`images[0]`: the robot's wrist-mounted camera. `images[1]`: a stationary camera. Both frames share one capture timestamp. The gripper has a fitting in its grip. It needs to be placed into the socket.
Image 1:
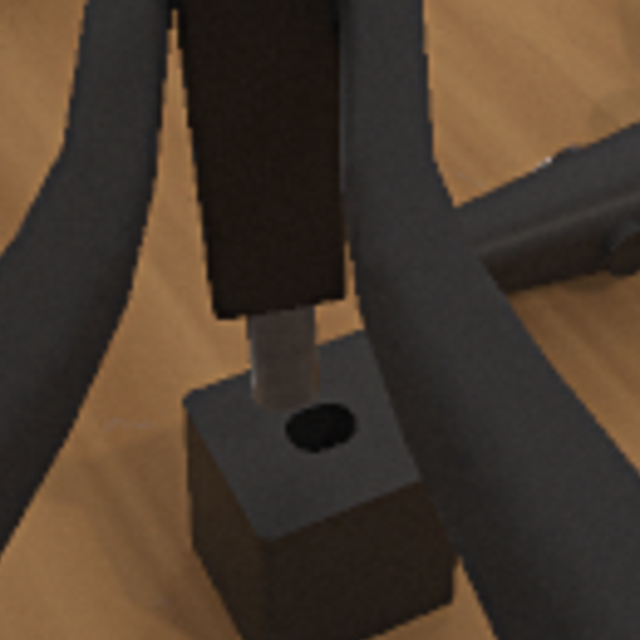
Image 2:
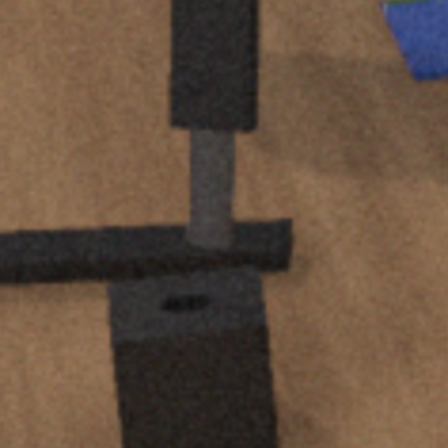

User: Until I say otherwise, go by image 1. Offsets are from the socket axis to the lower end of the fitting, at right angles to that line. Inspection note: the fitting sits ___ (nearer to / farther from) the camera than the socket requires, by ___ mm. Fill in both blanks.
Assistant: Nearer to, 2.3 mm

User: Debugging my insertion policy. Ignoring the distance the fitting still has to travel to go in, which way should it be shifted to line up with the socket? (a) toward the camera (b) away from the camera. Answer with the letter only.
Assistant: b

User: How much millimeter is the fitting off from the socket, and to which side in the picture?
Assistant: 2.6 mm to the left

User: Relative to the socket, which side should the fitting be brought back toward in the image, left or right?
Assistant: Right

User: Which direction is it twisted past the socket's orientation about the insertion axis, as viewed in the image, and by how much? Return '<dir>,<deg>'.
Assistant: clockwise,16

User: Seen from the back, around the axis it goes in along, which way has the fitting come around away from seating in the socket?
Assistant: Clockwise

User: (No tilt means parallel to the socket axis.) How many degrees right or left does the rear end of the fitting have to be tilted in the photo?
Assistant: 2° right.

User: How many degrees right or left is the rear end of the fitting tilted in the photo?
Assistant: 2° left.

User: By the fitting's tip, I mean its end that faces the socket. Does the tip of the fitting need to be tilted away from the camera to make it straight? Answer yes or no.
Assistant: no

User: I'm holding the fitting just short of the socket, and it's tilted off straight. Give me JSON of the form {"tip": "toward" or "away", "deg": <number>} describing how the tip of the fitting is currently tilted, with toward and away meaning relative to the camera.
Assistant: {"tip": "away", "deg": 12}

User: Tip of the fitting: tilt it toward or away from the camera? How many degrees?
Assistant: Toward, 12°
